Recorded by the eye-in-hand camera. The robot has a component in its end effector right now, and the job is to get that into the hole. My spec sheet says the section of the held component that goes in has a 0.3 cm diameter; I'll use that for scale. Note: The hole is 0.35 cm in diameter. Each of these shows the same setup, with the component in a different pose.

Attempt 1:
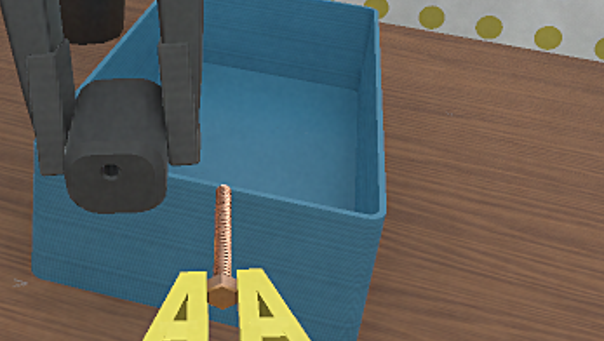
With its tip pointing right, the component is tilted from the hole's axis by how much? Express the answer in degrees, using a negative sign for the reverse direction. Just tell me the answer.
2.5

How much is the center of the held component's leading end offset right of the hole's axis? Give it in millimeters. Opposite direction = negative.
22.4

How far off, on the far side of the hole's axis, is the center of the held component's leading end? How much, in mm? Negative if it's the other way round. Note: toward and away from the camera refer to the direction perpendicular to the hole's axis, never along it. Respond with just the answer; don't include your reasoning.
-9.2

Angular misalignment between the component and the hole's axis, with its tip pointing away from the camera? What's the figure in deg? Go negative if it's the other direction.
8.7

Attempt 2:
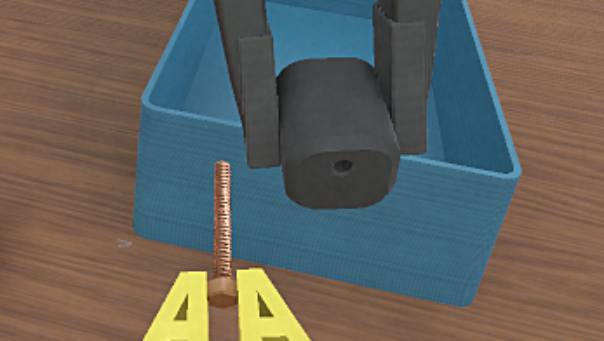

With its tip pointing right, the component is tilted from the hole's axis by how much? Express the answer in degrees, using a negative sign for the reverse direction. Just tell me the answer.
2.4

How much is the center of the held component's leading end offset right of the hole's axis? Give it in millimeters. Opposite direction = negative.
-21.8

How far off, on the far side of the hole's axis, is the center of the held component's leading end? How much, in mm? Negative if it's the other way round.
-5.0

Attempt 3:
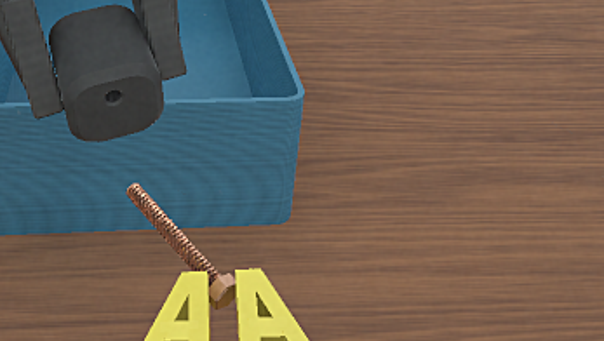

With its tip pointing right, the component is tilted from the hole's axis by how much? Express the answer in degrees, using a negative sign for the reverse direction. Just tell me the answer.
-20.1

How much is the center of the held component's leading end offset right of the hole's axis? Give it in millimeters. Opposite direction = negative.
-1.8

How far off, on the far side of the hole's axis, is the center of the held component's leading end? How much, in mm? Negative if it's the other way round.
-4.7

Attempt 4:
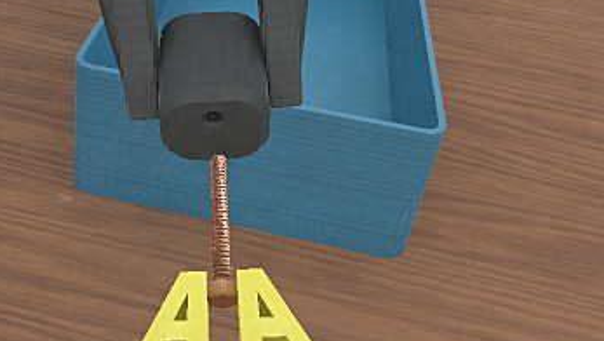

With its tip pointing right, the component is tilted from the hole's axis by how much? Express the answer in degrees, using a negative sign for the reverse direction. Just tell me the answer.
0.9

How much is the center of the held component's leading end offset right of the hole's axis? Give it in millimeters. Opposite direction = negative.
0.7

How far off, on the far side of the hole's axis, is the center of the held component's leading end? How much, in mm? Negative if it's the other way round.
1.1

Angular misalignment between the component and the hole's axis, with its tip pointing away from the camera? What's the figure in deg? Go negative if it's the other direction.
-1.6

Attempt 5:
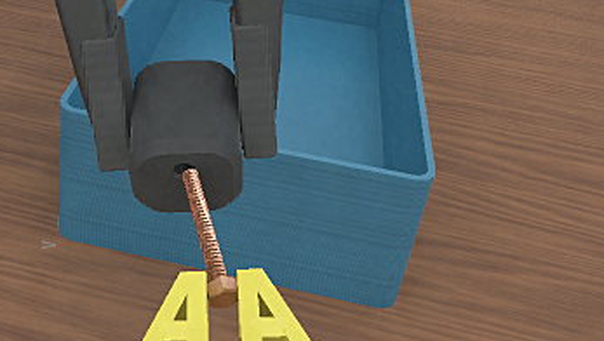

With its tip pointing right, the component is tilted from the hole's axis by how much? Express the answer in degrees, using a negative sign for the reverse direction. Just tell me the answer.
-11.2

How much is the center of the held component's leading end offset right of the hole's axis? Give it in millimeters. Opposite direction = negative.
1.2

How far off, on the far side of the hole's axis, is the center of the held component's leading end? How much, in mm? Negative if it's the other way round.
-0.3

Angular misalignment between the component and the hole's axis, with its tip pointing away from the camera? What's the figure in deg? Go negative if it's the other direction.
3.8
